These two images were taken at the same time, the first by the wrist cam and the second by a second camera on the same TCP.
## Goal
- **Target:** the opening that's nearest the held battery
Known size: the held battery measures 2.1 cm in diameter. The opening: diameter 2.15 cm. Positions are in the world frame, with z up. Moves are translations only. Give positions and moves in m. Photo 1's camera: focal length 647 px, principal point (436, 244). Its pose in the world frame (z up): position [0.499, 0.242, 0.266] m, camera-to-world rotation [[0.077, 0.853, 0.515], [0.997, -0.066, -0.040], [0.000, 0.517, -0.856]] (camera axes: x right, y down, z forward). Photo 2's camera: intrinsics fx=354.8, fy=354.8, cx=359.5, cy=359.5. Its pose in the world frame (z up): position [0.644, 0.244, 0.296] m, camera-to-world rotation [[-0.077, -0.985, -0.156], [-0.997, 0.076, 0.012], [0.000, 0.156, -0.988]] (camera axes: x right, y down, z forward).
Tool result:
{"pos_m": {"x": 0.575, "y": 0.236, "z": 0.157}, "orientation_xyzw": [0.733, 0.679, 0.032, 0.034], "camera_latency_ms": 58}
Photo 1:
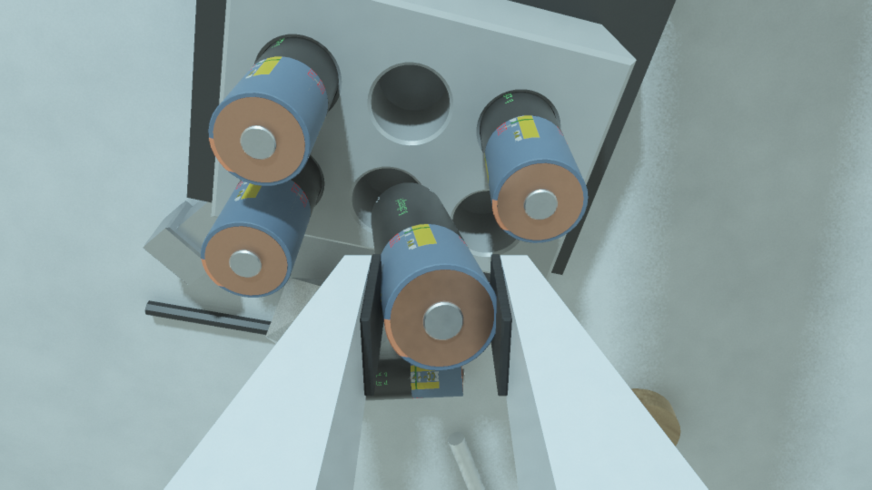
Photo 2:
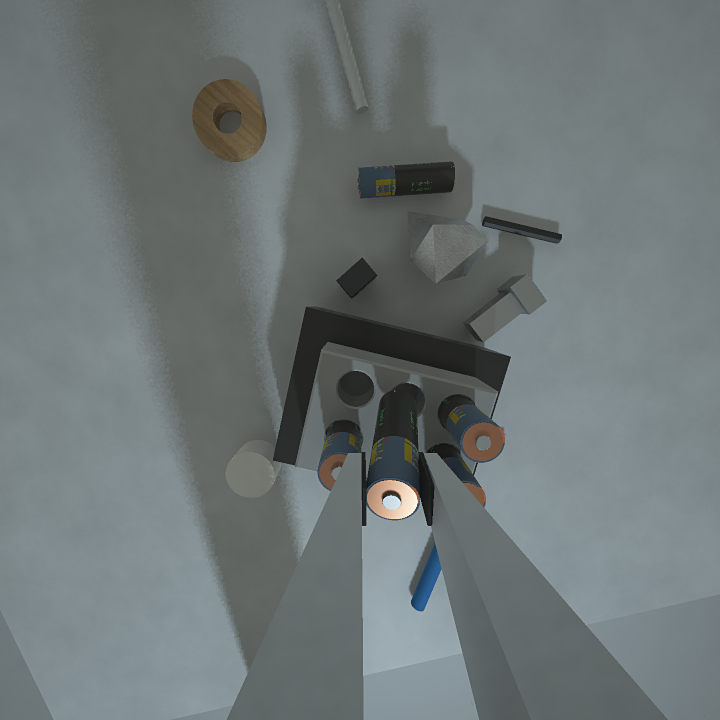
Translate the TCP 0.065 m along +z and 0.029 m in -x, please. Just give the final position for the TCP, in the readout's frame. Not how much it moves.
{"x": 0.546, "y": 0.236, "z": 0.222}
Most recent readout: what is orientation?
[0.733, 0.679, 0.032, 0.034]
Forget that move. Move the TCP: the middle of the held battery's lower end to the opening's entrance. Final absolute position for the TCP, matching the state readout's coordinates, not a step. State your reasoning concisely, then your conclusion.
Now at {"x": 0.575, "y": 0.236, "z": 0.157}
Move by {"x": 0.000, "y": -0.006, "z": -0.010}
x: 0.575 + 0.000 = 0.575
y: 0.236 - 0.006 = 0.230
z: 0.157 - 0.010 = 0.147
=> {"x": 0.575, "y": 0.230, "z": 0.147}
